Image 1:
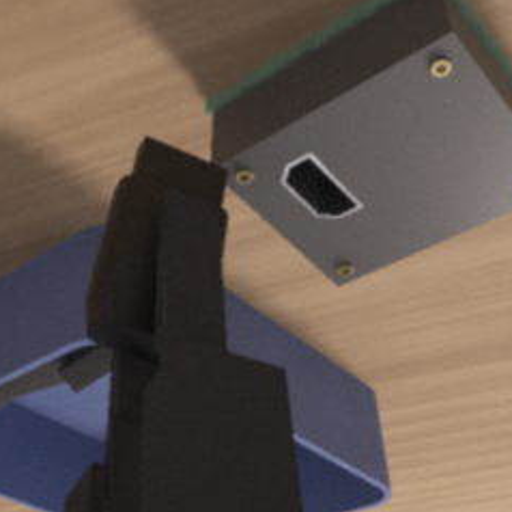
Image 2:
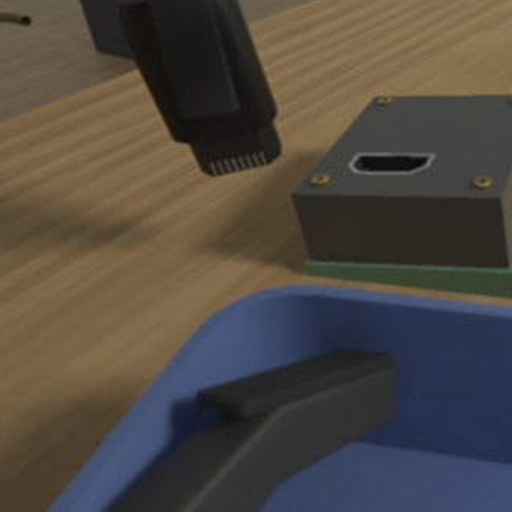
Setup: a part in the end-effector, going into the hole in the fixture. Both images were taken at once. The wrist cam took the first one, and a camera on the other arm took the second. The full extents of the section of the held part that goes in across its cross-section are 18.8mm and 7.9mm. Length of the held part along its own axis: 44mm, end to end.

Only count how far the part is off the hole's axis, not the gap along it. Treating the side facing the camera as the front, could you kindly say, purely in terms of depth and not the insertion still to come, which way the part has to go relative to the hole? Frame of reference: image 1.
Toward the back
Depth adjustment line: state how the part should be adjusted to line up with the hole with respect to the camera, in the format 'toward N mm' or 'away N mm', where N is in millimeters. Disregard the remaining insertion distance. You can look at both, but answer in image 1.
away 16.2 mm
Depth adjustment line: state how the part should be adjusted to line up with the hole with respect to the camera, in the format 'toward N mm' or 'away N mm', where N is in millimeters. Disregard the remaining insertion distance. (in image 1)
away 16.2 mm
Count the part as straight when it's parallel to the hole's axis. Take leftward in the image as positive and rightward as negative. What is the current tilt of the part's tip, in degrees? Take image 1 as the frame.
-6°
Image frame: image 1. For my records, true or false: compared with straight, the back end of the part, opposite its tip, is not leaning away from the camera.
False
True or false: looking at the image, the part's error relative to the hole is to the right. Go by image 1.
False
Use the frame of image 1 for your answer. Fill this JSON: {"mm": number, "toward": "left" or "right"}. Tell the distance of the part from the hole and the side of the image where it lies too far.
{"mm": 29.9, "toward": "left"}
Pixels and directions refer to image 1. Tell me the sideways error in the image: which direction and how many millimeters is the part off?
Left, 29.9 mm
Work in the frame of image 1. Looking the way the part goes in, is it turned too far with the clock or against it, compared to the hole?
Against it
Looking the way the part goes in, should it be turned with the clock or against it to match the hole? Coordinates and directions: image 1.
With it
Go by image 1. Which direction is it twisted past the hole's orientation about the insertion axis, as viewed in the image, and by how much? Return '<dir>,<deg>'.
counterclockwise,24
